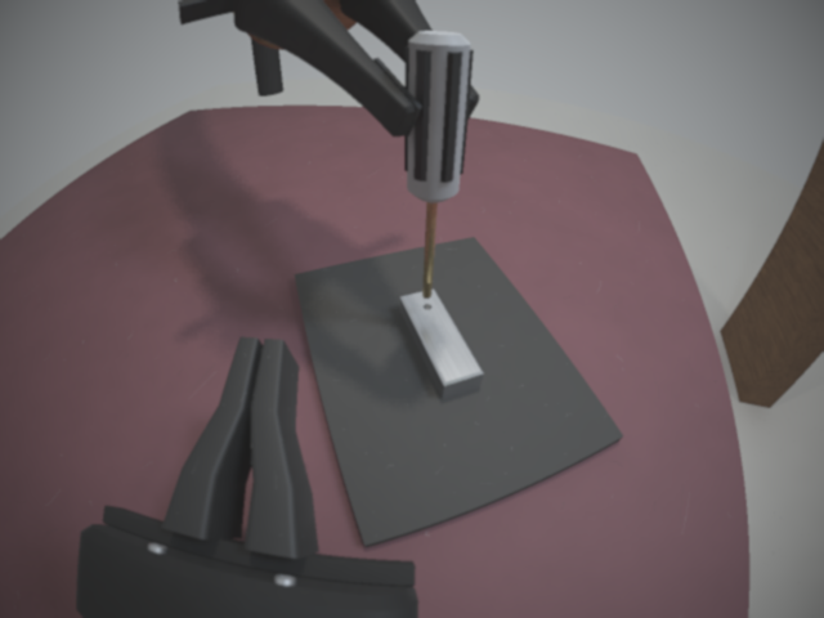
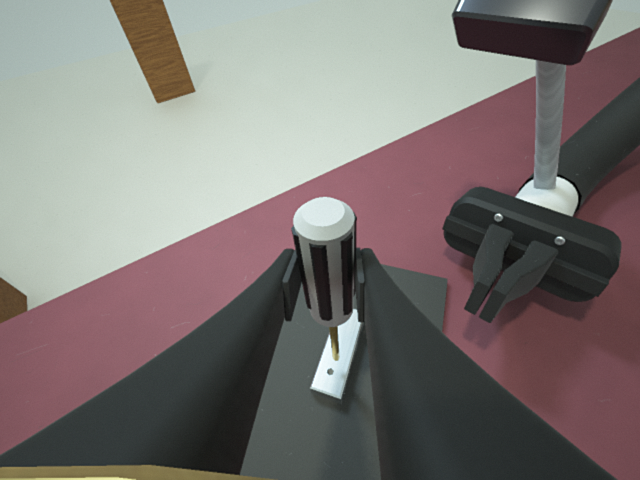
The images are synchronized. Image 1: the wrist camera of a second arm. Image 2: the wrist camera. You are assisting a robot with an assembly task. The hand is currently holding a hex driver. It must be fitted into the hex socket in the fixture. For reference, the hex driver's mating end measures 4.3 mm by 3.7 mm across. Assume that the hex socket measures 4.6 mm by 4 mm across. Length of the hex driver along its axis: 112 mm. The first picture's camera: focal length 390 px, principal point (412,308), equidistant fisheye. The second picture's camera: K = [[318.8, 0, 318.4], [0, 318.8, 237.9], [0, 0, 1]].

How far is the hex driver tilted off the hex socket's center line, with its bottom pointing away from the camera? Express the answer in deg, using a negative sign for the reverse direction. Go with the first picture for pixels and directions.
0

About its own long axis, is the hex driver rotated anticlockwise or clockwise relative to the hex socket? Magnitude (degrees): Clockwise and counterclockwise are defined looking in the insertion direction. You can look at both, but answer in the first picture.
Hard to tell from this view: somewhere between 7 deg clockwise and 25 deg anticlockwise. I'd look again from closer, or from another side.

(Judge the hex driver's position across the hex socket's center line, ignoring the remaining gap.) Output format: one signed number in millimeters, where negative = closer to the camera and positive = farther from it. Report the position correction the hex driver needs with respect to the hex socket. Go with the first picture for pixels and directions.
5.1

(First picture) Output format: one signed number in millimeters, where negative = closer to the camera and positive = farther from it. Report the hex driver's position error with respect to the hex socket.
-5.1
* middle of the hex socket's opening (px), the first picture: (427,306)
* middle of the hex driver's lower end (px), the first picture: (426,296)
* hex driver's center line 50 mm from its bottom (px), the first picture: (432,200)
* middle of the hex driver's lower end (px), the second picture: (336,357)
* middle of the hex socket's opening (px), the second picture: (330,371)
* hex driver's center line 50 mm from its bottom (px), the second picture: (332,313)
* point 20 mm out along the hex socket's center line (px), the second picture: (328,358)
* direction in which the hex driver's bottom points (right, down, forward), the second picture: [0.08, 0.68, 0.73]
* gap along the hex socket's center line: 11.8 mm
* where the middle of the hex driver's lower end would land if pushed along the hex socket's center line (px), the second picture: (336,365)
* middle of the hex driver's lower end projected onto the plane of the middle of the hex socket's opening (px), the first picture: (425,314)
